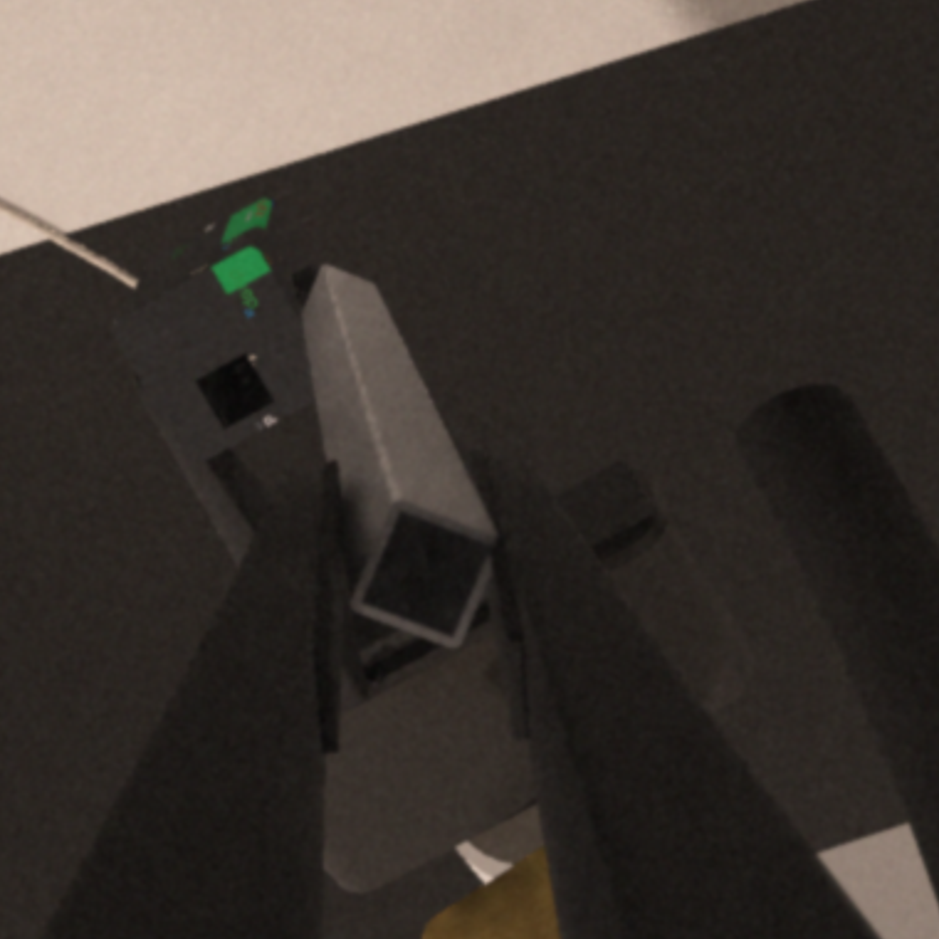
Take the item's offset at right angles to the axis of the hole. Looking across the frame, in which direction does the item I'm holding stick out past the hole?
To the right.
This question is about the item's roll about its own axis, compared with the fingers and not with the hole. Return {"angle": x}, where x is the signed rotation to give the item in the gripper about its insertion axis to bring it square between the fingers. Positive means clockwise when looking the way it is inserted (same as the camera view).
{"angle": -27}
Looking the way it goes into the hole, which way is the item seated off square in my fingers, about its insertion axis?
Clockwise
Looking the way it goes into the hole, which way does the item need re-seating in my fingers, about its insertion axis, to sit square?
Counterclockwise
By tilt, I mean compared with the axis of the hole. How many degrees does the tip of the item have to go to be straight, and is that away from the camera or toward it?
6°, toward the camera
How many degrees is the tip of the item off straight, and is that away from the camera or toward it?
6°, away from the camera
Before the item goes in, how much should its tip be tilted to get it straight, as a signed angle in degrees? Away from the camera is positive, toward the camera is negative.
-6°
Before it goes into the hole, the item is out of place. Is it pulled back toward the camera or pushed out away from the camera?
Pulled back
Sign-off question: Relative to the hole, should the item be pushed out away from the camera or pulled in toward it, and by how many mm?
Out away from the camera, 28.3 mm
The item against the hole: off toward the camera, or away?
toward the camera
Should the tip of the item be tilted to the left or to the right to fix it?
The tip should be tilted to the right.
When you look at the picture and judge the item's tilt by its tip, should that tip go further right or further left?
The tip should go further right.
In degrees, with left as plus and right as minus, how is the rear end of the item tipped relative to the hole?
-3°
